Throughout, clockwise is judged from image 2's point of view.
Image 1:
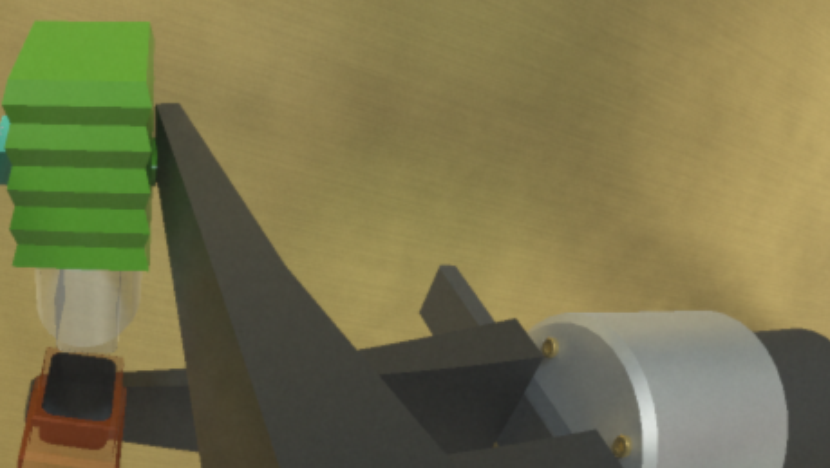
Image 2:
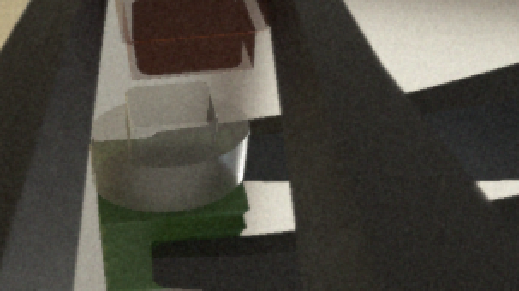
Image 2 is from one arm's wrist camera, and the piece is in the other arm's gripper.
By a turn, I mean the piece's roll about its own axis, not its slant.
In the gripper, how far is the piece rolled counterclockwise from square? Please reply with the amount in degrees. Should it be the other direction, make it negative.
6
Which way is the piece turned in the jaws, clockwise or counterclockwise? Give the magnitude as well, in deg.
Counterclockwise, 6°
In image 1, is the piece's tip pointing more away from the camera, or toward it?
Away
